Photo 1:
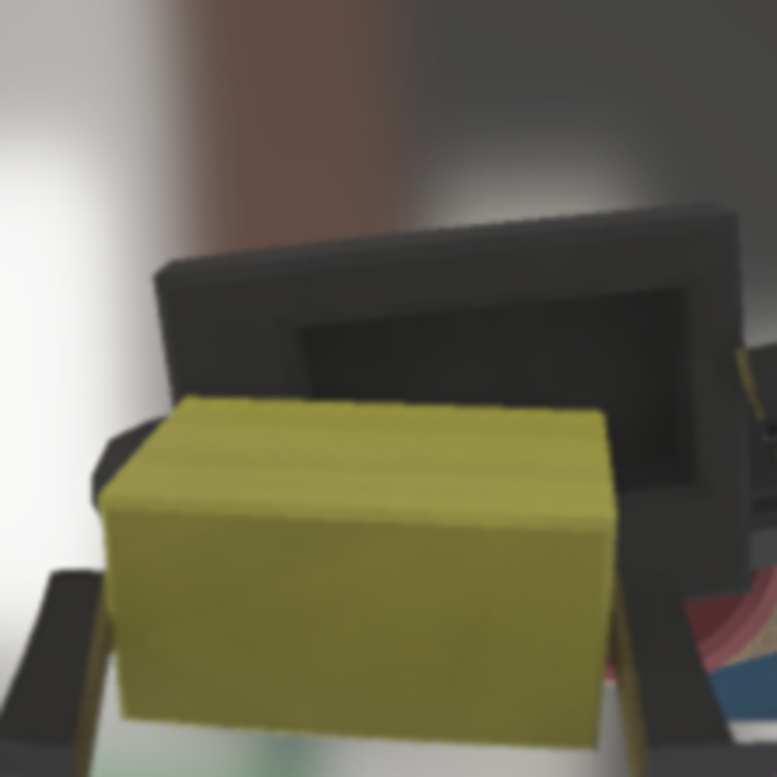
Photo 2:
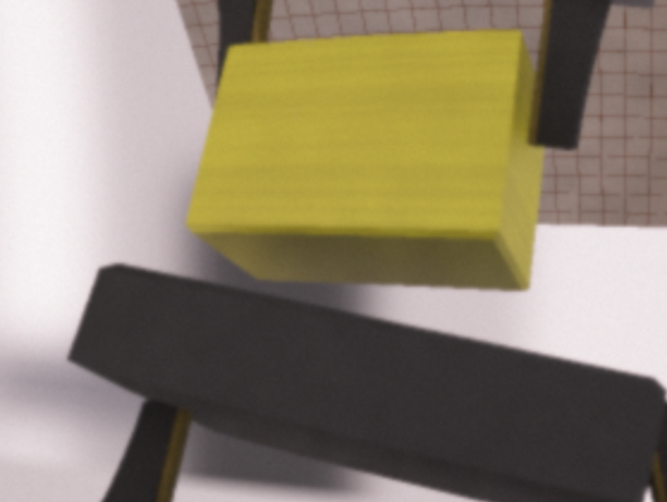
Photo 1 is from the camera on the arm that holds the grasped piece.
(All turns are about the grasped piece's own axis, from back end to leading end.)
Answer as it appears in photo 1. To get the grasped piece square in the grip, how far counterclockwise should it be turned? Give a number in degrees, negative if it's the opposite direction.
0

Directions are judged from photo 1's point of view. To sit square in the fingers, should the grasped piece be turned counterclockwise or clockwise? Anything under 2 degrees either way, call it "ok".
ok
